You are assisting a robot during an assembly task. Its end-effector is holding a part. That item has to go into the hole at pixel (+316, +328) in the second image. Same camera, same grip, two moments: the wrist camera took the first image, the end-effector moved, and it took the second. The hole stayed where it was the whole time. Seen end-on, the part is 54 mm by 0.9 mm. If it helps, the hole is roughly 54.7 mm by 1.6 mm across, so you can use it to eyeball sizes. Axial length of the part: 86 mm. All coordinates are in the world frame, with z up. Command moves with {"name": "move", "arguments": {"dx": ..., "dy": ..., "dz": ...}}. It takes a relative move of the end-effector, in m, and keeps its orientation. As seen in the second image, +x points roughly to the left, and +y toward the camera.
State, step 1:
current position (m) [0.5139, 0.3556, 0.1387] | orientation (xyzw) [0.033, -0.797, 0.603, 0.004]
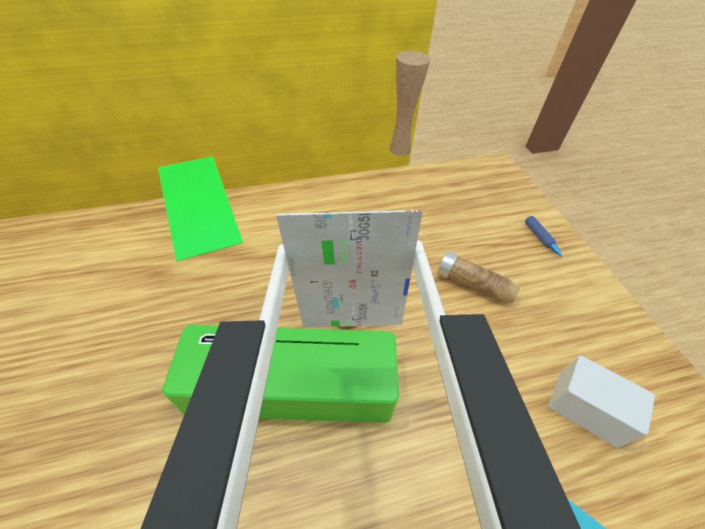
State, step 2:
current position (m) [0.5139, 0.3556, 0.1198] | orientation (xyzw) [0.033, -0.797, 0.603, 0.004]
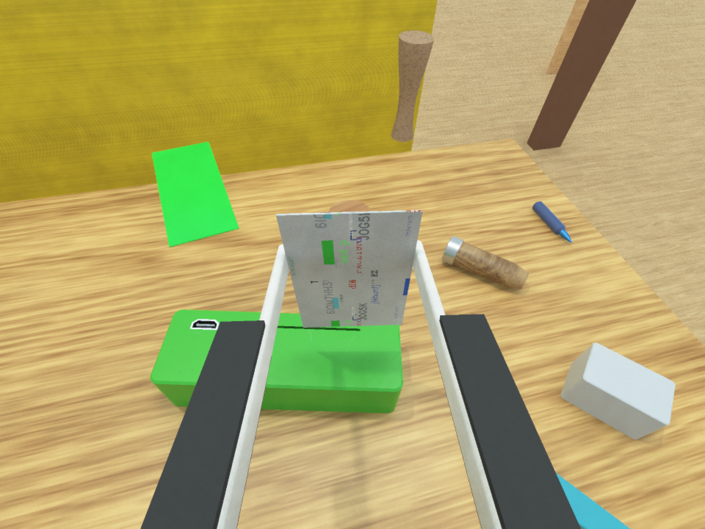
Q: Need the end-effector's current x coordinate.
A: 0.5139
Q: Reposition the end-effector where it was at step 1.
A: {"name": "move", "arguments": {"dx": 0.0000, "dy": 0.0000, "dz": 0.0189}}
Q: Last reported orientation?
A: [0.033, -0.797, 0.603, 0.004]
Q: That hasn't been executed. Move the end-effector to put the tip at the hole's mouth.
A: {"name": "move", "arguments": {"dx": 0.0221, "dy": -0.0125, "dz": -0.0262}}
